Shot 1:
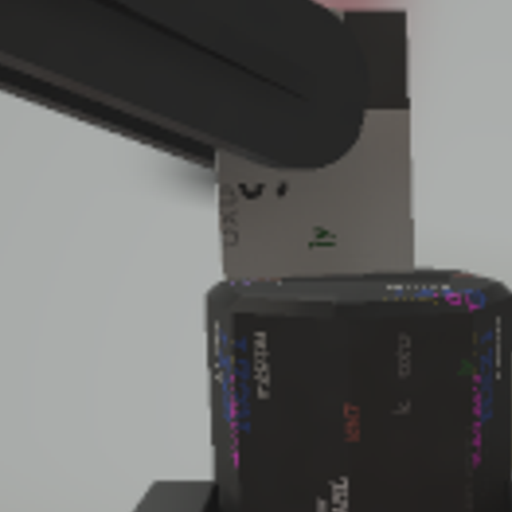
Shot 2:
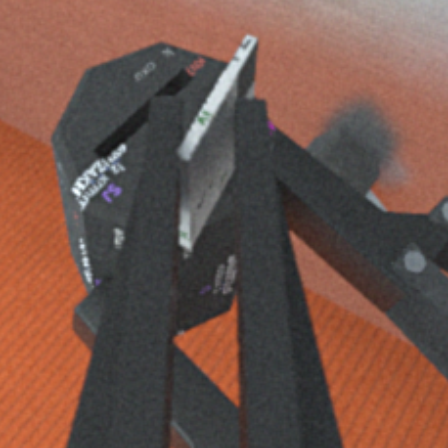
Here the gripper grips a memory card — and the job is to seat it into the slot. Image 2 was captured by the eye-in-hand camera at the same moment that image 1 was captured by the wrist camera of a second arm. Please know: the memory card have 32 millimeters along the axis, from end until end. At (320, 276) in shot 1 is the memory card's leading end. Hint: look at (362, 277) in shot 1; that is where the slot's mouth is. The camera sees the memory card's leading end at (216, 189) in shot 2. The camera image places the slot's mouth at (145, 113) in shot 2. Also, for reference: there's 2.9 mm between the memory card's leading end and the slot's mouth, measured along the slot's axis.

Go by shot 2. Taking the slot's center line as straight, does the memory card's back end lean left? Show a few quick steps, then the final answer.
Leading end at (216, 189)
30 mm back along its center line: (218, 100)
If it were straight, that would be at (227, 101)
The difference has a component of 8.6 px left
At about 6.54 px/mm, that's 8.6 / 6.54 = 1.3 mm
Its back end leans asin(1.3 / 30) = 2° that way, so its leading end points right
Final answer: yes

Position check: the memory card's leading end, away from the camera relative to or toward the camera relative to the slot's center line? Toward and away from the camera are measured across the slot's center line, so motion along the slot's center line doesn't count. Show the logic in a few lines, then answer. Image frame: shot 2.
Shot 2: leading end at (216, 189), slot at (145, 113)
Shot 1: leading end at (320, 276), slot at (362, 277)
Let g be the gap along the axis, d the offset away from shot 2's camera, and s the offset to the right in shot 2
s ≈ 13.9 mm
In shot 2 it looks -13.8 mm out along the axis: 0.51 g + 0.86 d - 0.07 s = -13.8
In shot 1 it looks 0.2 mm out along the axis: 0.99 g + 0.07 d - 0.1 s = 0.2
Solving: g = 2.8 mm, d = -16.6 mm
Final answer: toward

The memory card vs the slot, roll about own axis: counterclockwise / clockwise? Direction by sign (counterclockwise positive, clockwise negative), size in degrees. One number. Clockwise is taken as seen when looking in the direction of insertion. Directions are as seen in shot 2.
14

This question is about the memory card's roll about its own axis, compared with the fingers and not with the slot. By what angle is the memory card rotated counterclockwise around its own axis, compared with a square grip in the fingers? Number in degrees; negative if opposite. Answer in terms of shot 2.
-26

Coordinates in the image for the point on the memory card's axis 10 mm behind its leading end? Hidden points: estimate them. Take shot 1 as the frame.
(316, 195)

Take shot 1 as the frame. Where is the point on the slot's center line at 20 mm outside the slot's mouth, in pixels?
(359, 134)

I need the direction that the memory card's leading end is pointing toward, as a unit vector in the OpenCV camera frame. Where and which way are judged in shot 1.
[0.03, 0.98, 0.20]

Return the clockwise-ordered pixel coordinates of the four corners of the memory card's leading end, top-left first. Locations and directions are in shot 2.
(240, 134), (250, 139), (190, 249), (179, 244)

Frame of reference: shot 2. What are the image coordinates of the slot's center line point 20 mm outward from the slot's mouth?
(144, 54)

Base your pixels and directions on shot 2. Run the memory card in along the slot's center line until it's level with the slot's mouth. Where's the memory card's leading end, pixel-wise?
(215, 196)

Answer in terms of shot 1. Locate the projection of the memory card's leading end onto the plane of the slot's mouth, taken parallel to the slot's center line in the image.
(320, 298)
